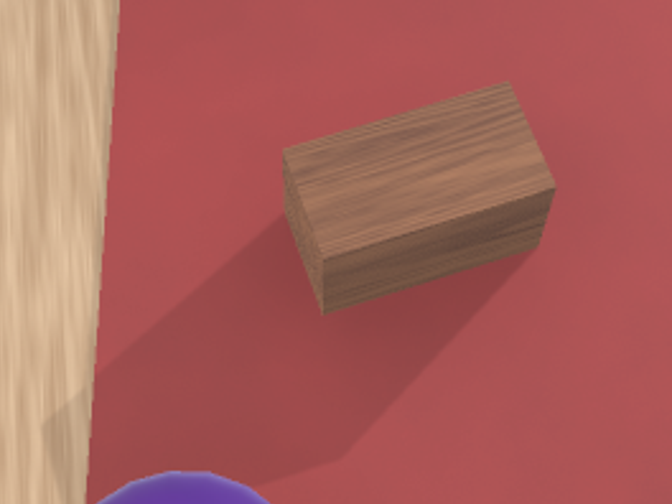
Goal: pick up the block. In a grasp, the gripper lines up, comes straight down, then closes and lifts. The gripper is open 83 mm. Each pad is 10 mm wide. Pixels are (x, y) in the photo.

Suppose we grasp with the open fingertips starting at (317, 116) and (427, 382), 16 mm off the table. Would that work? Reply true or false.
true
